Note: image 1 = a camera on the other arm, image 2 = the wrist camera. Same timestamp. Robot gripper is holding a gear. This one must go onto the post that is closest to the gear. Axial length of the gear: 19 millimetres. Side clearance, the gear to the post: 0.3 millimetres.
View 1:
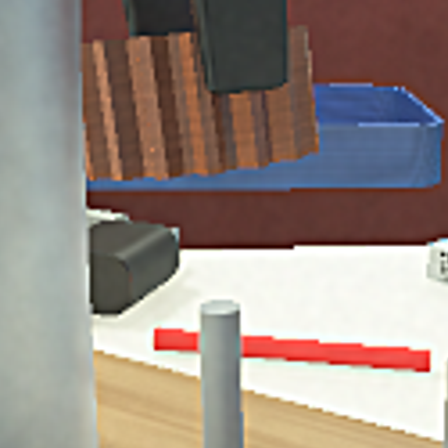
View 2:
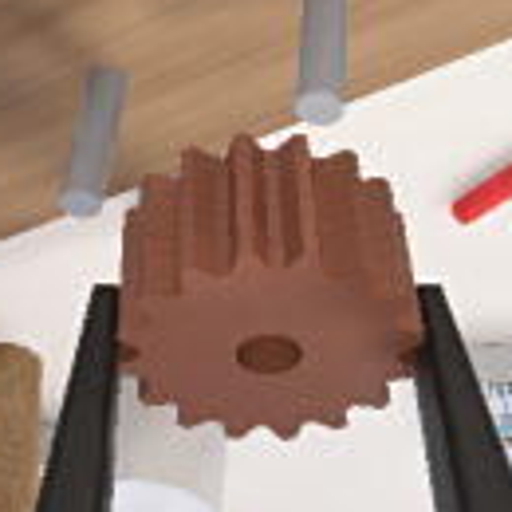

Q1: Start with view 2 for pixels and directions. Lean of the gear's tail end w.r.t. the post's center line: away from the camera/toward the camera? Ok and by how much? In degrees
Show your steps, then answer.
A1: Leading end at (262, 233)
10 mm back along its center line: (265, 294)
If it were straight, that would be at (256, 297)
The difference has a component of 3.1 px toward the camera
At about 4.75 px/mm, that's 3.1 / 4.75 = 0.7 mm
Its tail end leans asin(0.7 / 10) = 4° that way, so its leading end points away from the camera
Answer: toward, 4°
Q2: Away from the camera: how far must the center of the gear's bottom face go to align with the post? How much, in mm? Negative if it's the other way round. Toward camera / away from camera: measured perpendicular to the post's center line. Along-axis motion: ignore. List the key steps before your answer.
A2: View 2: leading end at (262, 233), post at (320, 109)
View 1: leading end at (205, 160), post at (219, 306)
Let g be the gap along the axis, d the offset away from view 2's camera, and s the offset to the right in view 2
s ≈ -6.8 mm
In view 2 it looks 16.5 mm out along the axis: 0.71 g + 0.7 d + 0.02 s = 16.5
In view 1 it looks -1.6 mm across the axis (right is positive): 0.95 d - 0.3 s = -1.6
Solving: g = 27.2 mm, d = -3.8 mm
Answer: 3.8
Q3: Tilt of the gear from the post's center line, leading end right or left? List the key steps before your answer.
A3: Leading end at (262, 233)
10 mm back along its center line: (265, 294)
If it were straight, that would be at (256, 297)
The difference has a component of 8.9 px right
At about 8.08 px/mm, that's 8.9 / 8.08 = 1.1 mm
Its tail end leans asin(1.1 / 10) = 6° that way, so its leading end points left
Answer: left
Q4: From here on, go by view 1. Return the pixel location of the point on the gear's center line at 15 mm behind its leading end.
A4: (192, 63)
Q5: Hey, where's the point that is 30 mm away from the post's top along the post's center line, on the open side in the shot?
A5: (215, 134)
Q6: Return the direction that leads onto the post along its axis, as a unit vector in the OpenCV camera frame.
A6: [-0.02, 0.97, 0.25]
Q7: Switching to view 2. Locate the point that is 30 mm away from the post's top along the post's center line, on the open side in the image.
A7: (312, 273)
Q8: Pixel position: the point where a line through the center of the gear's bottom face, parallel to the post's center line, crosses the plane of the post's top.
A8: (275, 87)
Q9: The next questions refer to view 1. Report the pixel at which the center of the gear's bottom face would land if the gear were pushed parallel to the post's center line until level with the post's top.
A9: (209, 323)
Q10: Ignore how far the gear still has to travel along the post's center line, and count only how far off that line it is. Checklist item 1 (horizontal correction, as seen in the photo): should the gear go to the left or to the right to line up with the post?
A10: Right
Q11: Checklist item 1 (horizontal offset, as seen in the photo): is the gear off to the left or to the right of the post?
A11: Left
